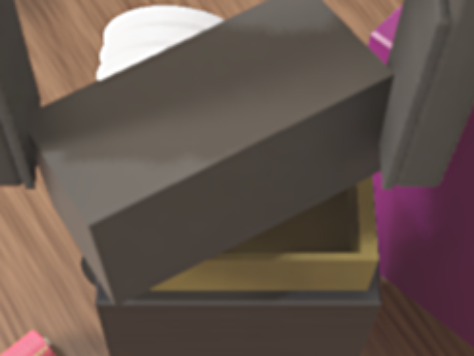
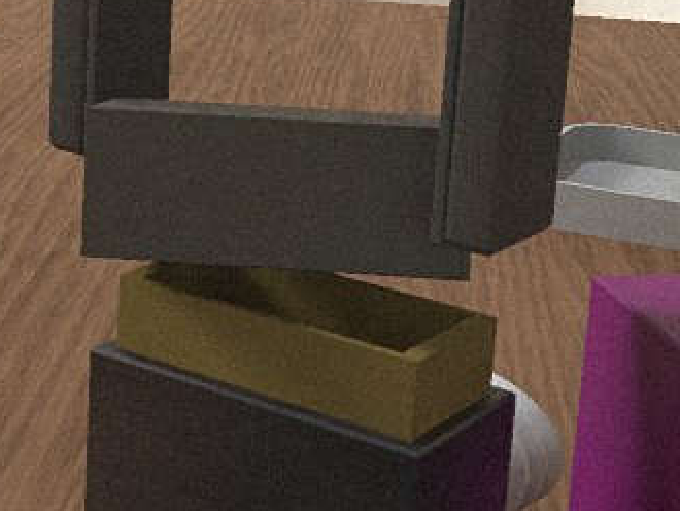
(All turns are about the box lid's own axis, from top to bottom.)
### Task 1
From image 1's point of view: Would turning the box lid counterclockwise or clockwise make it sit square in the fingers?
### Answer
clockwise
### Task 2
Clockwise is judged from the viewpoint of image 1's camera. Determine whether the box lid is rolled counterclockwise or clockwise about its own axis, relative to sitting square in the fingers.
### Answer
counterclockwise
